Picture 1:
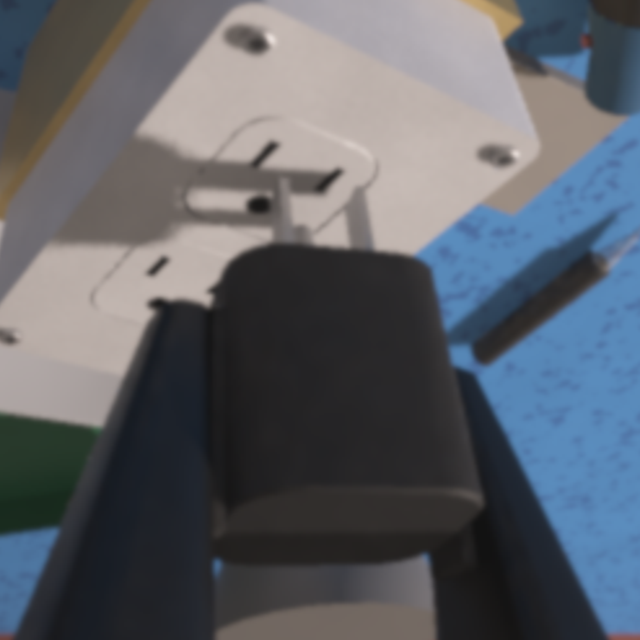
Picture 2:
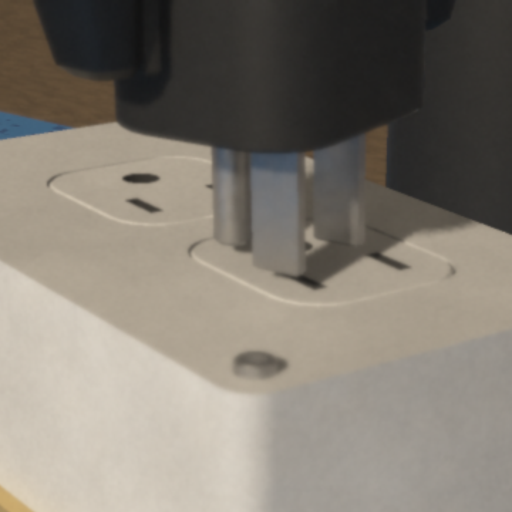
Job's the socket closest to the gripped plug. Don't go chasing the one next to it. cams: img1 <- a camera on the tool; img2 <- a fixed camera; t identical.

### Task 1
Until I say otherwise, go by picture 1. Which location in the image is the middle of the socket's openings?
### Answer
(279, 185)
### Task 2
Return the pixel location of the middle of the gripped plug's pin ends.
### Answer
(308, 210)
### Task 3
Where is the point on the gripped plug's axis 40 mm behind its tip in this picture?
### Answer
(333, 453)
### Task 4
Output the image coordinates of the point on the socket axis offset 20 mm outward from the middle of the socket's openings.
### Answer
(287, 290)
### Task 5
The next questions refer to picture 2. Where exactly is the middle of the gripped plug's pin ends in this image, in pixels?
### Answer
(273, 249)
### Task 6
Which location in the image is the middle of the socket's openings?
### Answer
(320, 258)
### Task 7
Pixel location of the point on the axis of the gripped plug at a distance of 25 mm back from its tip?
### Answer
(271, 39)
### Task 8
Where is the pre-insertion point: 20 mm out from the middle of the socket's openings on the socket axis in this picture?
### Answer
(325, 95)
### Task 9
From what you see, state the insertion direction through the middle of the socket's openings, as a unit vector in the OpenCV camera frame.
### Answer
[-0.02, 0.92, 0.38]
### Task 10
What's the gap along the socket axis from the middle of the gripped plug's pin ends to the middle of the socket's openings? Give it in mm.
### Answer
2 mm
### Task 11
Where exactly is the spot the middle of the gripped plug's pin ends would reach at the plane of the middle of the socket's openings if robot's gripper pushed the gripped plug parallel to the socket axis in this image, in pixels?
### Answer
(273, 265)
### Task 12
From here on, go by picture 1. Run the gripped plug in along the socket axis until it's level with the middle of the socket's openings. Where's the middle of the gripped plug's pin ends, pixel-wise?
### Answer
(307, 200)
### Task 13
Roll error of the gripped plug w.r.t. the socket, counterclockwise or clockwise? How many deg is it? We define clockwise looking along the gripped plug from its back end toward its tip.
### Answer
counterclockwise, 19.6°
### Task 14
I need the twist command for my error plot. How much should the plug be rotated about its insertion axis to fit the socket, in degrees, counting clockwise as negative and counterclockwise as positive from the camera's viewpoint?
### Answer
-19.6°
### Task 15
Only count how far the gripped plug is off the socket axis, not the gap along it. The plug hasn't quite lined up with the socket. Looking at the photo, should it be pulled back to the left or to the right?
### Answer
It should be pulled back to the left.
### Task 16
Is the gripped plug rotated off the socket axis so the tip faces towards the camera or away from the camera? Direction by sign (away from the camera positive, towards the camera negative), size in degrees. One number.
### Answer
-1.7
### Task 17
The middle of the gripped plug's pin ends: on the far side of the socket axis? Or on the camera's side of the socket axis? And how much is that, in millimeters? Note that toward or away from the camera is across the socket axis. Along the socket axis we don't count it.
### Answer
far side, 5 mm
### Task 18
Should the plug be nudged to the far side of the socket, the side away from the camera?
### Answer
No
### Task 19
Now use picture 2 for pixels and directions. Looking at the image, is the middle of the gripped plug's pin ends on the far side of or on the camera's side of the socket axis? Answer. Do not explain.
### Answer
camera's side
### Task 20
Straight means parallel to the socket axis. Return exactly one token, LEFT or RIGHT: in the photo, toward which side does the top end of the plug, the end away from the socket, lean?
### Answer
LEFT
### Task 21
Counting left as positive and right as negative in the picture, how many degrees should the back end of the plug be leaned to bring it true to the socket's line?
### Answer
-1.7°
